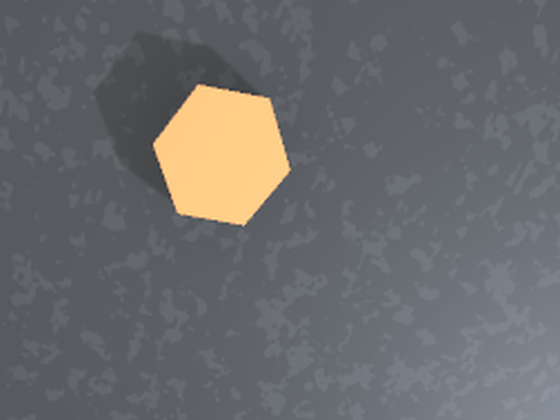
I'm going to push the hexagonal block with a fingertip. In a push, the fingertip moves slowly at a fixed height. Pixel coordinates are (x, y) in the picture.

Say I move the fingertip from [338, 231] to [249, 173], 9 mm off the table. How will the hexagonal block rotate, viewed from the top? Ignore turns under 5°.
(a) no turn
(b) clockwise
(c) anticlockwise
a
